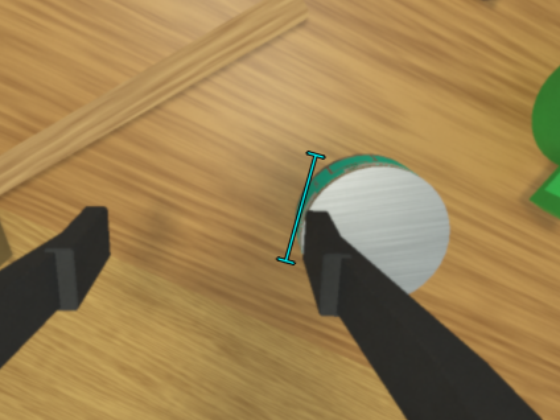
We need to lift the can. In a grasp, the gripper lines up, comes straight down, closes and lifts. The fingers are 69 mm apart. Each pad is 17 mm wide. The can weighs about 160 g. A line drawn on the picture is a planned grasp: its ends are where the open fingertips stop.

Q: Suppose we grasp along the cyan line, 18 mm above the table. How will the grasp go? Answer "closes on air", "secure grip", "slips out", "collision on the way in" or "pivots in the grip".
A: slips out
